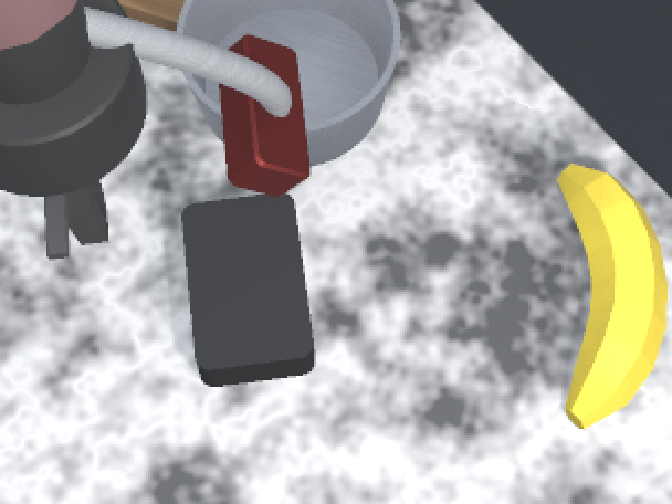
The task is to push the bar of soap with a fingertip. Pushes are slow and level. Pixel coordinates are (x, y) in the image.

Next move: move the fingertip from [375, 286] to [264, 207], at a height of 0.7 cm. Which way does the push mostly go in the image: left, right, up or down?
left

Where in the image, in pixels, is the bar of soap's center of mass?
[247, 288]

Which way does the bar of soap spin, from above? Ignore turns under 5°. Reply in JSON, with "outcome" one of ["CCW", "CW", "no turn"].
{"outcome": "CCW"}
